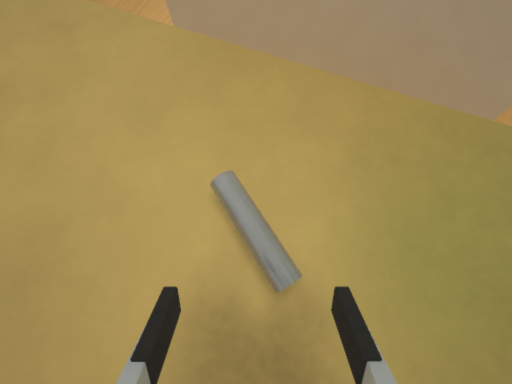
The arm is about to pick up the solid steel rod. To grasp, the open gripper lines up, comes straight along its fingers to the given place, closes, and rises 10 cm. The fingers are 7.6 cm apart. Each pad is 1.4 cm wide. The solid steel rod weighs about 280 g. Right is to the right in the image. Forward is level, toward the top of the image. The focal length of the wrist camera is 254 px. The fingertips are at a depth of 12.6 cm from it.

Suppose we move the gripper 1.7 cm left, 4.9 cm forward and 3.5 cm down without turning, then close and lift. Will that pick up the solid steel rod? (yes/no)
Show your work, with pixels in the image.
Open fingertips: (178, 221) and (286, 221)
Their height above the table: 2.4 cm
Way in: clear.
The fingers overlap it by 0.4 cm from their tips.
They meet a corner or a slope.
That's too steep for friction to hold.
Answer: no
